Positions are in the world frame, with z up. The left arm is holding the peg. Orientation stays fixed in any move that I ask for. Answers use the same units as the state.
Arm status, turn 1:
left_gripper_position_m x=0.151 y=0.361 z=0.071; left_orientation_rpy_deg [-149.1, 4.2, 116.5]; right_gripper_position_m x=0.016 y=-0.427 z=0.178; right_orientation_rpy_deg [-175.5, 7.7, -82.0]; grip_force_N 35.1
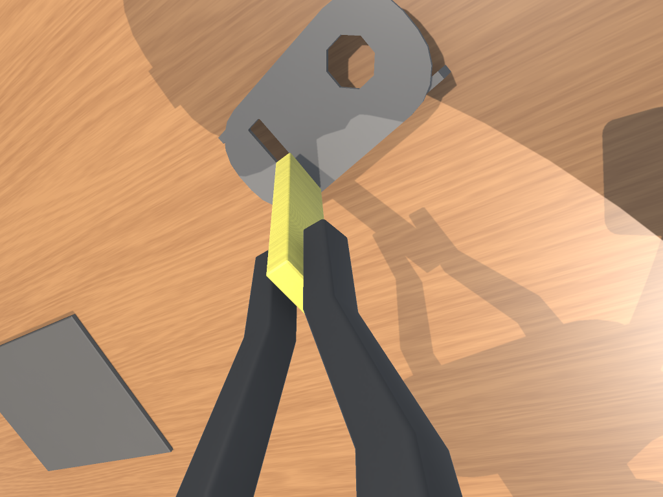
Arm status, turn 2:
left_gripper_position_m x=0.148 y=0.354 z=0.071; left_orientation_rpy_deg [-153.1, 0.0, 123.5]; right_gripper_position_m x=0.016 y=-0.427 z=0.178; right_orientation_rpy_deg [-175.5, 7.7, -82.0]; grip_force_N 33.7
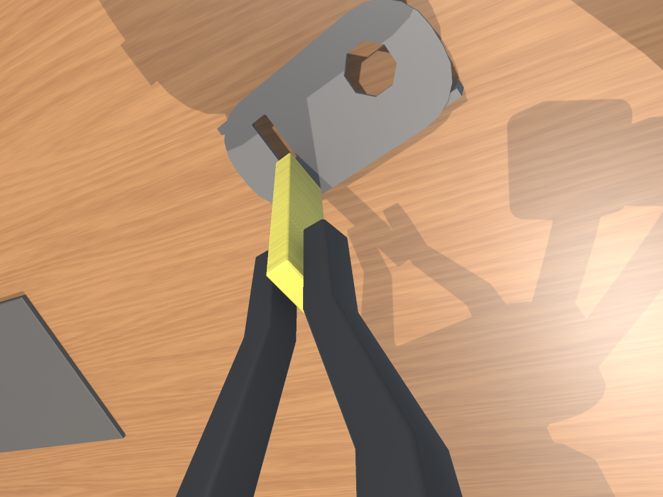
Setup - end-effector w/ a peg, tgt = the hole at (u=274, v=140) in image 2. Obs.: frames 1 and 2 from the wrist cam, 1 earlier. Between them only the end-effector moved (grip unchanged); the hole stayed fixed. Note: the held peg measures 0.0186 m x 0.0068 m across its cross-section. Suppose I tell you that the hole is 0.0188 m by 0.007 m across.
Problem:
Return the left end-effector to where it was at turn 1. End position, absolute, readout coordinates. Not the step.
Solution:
x=0.151 y=0.361 z=0.071
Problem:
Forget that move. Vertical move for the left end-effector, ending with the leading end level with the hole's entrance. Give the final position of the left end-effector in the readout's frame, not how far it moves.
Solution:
x=0.148 y=0.354 z=0.068
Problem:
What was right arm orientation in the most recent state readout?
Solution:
[-175.5, 7.7, -82.0]
